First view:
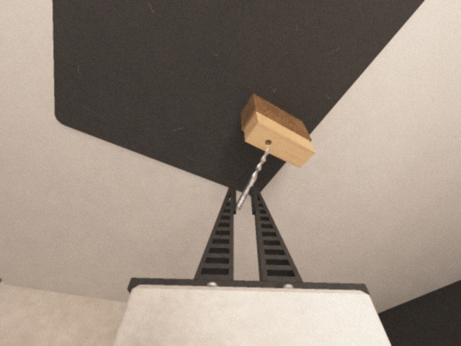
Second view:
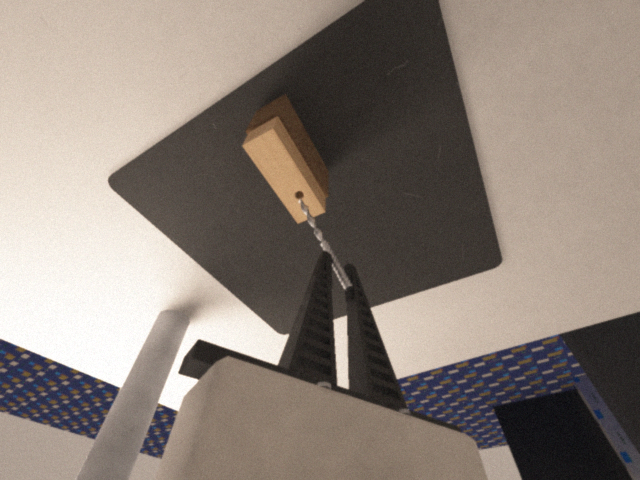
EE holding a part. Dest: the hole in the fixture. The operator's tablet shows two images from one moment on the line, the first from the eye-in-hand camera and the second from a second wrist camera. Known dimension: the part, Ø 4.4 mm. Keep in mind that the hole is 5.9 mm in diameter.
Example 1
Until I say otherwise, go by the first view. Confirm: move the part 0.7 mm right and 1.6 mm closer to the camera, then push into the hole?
No. Tilt the part's tail end 25° right, pivoting on its leading end. Then make that move, and slide it straight in.

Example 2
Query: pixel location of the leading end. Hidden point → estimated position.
(268, 149)

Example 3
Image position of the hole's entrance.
(268, 143)

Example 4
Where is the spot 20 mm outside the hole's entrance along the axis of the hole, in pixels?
(271, 155)

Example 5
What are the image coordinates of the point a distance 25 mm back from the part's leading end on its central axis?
(259, 167)

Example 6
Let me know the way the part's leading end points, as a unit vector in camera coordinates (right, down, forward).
[0.42, -0.65, 0.63]

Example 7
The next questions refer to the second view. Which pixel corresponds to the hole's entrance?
(299, 195)

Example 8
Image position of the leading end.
(300, 199)

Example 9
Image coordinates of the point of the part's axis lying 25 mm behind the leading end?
(315, 226)

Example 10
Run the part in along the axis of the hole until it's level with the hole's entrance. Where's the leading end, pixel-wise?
(301, 193)

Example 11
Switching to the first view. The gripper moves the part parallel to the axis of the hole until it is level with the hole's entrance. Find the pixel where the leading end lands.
(267, 144)
